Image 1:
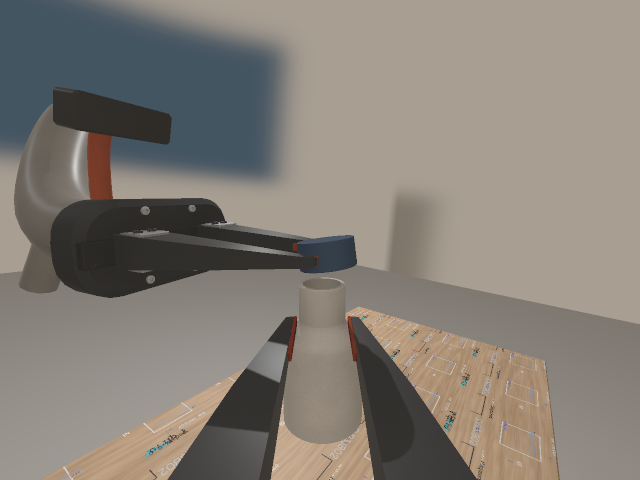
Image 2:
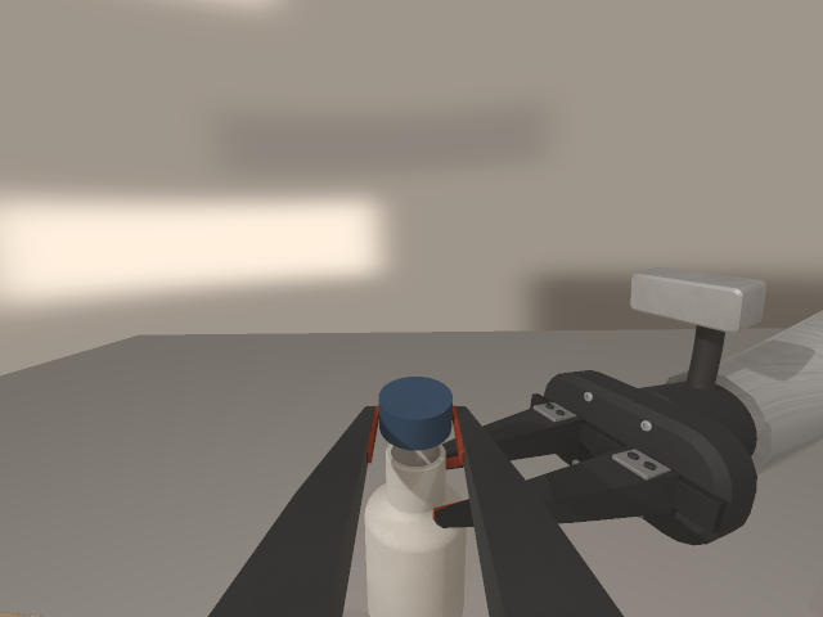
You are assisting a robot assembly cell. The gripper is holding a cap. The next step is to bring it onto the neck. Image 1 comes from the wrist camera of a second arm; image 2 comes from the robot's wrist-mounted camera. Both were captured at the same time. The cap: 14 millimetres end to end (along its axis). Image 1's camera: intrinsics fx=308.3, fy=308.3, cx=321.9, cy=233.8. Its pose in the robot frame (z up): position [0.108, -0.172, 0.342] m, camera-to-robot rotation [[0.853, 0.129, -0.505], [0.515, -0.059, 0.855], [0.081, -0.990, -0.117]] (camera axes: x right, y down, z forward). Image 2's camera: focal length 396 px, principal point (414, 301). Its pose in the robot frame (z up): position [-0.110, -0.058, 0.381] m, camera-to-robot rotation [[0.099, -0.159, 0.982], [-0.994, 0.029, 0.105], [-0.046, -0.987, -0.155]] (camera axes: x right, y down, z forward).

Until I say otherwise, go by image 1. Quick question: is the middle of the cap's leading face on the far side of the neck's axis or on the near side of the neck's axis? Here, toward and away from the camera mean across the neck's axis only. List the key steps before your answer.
Image 1: leading end at (328, 266), neck at (322, 283)
Image 2: leading end at (415, 425), neck at (415, 451)
Let g be the gap along the axis, d the offset away from image 1's camera, and s the offset to the right in image 1
s ≈ 3.3 mm
In image 1 it looks 8.1 mm out along the axis: 0.96 g + 0.28 d = 8.1
In image 2 it looks 0.0 mm across the axis (right is positive): -0.9 d - 0.43 s = 0.0
Solving: g = 8.9 mm, d = -1.6 mm
Answer: Near side

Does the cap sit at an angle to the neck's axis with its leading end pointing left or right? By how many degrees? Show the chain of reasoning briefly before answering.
Leading end at (328, 266)
10 mm back along its center line: (326, 246)
If it were straight, that would be at (328, 246)
The difference has a component of 2.5 px left
At about 2.04 px/mm, that's 2.5 / 2.04 = 1.2 mm
Its tail end leans asin(1.2 / 10) = 7° that way, so its leading end points right
Answer: 7° right

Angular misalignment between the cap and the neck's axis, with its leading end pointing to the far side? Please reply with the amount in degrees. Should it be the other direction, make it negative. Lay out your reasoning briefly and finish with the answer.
If it were straight, the cap would be seen about 77° from end-on
It's seen about 80° from end-on
Its tail end leans 80 - 77 = 3° to the far side, so its leading end points to the near side
Answer: -3
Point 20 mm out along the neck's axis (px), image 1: (321, 244)
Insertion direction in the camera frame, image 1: [0.01, 0.99, 0.13]
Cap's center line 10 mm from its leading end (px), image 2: (415, 404)
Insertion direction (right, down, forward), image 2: [0.00, 0.97, 0.23]
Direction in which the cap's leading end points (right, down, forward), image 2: [0.00, 0.93, 0.36]
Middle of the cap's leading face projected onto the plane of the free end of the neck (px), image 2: (415, 445)
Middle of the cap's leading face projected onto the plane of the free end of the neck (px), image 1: (328, 284)
